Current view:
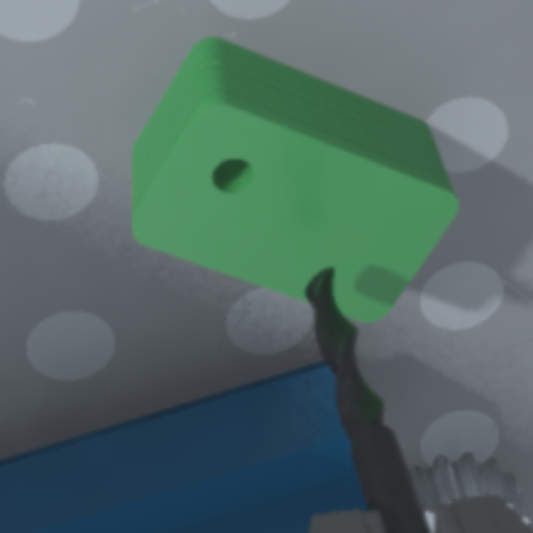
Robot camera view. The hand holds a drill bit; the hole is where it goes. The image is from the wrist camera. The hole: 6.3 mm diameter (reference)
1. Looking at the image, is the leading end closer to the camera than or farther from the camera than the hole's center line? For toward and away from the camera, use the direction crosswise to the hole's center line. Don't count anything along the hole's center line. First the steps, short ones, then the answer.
Leading end at [319, 282], hole at [233, 175]
Gap along the axis ≈ 6.0 mm
Pushed straight in, it lands at [313, 250]
Its miss has a component of 88.5 px farther from the camera
Scale that way ≈ 5.32 px/mm
Offset = 88.5 / 5.32 = 16.6 mm
Answer: Farther

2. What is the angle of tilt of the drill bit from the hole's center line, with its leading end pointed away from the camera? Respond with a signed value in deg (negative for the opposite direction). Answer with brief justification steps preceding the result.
If it were straight, the drill bit would be seen about 47° from end-on
It's seen about 33° from end-on
Its tail end leans 47 - 33 = 14° closer to the camera, so its leading end points farther from the camera
Answer: +14

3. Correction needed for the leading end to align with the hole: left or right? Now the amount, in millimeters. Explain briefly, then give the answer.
Leading end at [319, 282], hole at [233, 175]
Gap along the axis ≈ 6.0 mm
Pushed straight in, it lands at [313, 250]
Its miss has a component of 67.2 px right
Scale that way ≈ 6.62 px/mm
Offset = 67.2 / 6.62 = 10.2 mm
Answer: Left, 10.2 mm
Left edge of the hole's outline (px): [212, 179]
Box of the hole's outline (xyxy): [212, 158, 253, 193]
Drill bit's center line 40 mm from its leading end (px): [387, 487]
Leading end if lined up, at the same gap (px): [236, 206]
